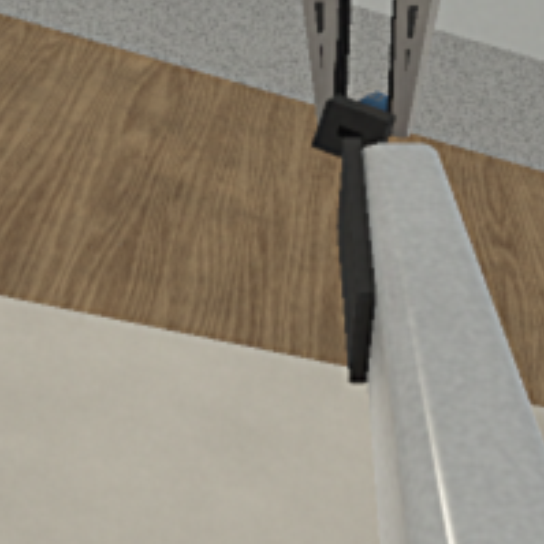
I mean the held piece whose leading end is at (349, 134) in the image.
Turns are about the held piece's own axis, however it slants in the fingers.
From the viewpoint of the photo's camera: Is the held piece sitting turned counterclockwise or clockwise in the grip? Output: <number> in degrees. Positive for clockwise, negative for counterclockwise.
+16

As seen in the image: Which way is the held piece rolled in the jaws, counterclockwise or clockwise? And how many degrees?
clockwise, 16 degrees
